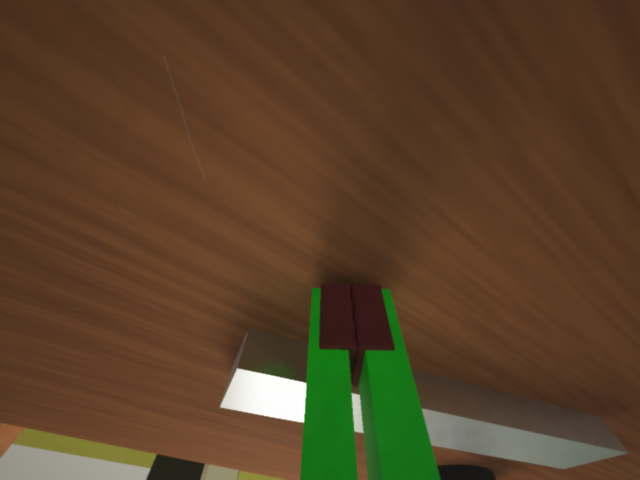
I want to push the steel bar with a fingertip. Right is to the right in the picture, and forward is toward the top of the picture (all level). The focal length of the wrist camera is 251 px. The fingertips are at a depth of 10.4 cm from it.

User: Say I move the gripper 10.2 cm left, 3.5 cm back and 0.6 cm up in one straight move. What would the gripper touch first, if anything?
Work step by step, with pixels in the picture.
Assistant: Path of the gripper's tip: (348, 305) to (134, 358)
Height above the table: 0.5 cm to 1.0 cm
After 3.7 cm, a finger hits the steel bar at (244, 342).
Answer: The steel bar
